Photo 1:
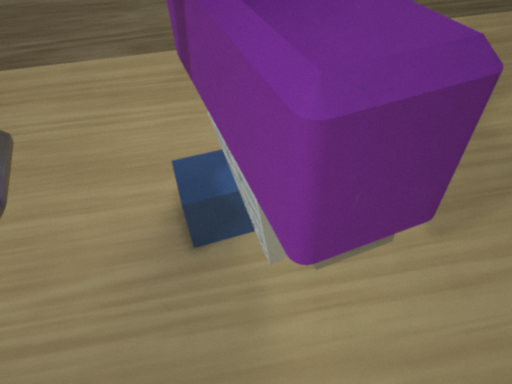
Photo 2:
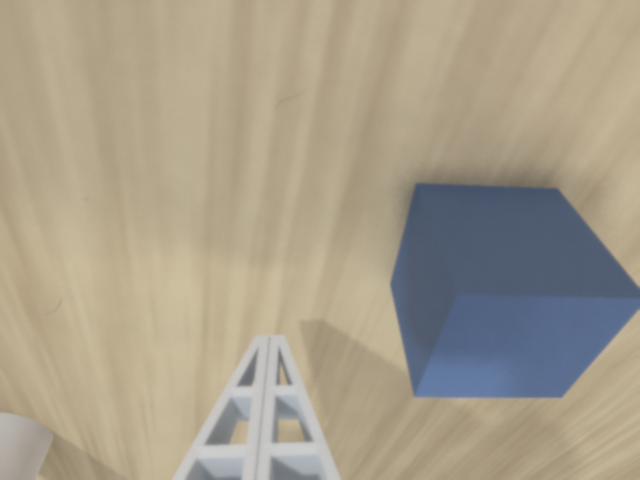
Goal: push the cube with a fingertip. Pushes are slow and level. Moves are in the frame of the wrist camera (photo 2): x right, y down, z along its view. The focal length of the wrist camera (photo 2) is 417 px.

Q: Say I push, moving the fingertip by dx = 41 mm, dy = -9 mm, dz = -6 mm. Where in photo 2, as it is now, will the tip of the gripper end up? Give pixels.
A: [449, 307]

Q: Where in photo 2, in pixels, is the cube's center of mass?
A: [488, 289]

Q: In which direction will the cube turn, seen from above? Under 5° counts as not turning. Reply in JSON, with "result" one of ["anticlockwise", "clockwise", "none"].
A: {"result": "none"}

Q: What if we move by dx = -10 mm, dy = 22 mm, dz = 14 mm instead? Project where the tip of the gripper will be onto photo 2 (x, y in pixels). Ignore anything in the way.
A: [240, 408]

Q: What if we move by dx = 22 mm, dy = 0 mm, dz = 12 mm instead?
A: [356, 330]

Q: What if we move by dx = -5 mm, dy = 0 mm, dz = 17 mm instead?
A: [261, 326]

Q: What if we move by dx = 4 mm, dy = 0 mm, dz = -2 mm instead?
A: [287, 344]
